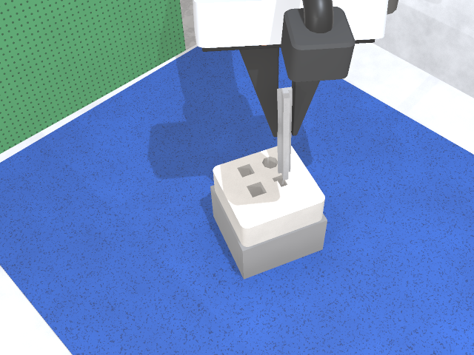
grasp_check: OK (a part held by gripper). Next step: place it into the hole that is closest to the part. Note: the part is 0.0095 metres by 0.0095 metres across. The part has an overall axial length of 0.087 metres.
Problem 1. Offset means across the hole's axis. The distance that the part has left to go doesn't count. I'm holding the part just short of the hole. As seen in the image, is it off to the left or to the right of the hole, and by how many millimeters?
To the right, 2 mm
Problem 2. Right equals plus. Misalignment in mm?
2 mm
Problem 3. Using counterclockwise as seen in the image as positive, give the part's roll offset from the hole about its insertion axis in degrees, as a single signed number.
-16
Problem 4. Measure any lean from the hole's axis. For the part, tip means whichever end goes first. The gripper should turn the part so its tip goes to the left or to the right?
So the tip goes to the left.
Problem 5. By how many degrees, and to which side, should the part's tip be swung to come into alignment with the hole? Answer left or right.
2 degrees, left
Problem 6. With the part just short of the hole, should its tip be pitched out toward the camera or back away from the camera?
Out toward the camera
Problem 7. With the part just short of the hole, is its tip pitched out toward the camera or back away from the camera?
Back away from the camera
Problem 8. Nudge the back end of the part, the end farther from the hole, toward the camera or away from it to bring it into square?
Away from it
